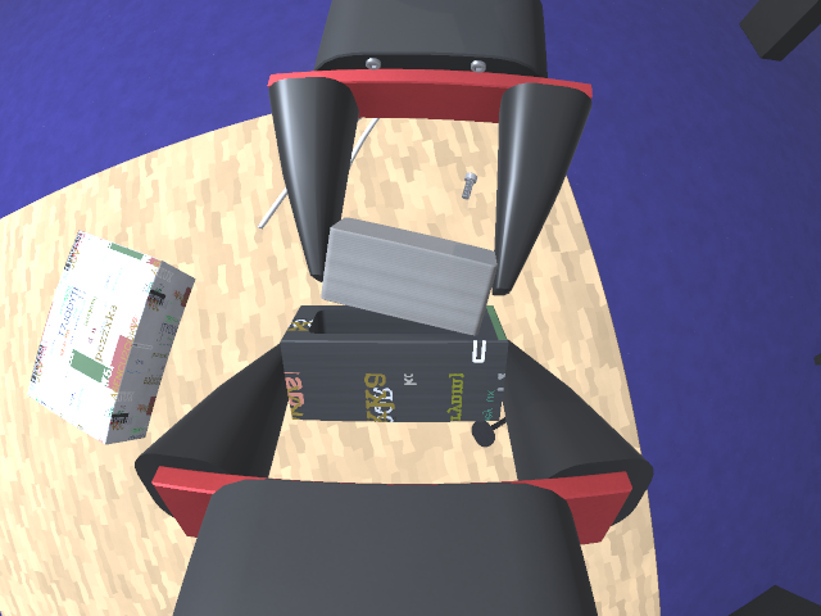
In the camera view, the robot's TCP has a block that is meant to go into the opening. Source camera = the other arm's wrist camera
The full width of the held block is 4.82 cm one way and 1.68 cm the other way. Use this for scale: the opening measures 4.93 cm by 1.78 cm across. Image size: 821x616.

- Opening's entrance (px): (389, 321)
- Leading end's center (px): (401, 307)
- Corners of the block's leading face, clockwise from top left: (335, 280), (477, 314), (478, 337), (319, 299)
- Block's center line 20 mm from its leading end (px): (414, 245)
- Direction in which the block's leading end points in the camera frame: [-0.20, 0.89, 0.40]
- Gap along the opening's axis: 5 mm
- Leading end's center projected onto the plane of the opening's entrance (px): (402, 323)
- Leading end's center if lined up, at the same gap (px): (388, 305)
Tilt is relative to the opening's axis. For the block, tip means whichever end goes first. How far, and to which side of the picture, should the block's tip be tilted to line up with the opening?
11° to the right
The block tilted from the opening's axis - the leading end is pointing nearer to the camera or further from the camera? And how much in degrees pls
Further, 1 deg
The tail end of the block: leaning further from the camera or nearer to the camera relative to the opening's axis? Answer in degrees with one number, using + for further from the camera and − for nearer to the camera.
-1
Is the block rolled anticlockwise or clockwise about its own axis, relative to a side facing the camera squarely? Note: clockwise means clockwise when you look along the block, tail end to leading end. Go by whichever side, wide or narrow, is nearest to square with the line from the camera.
Clockwise
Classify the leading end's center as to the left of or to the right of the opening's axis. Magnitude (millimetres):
Right, 4 mm
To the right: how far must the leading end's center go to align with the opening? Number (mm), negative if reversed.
-4
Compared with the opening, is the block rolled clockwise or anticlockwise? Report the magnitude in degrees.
Clockwise, 7 deg
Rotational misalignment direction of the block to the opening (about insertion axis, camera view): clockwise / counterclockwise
clockwise
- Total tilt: 11 deg
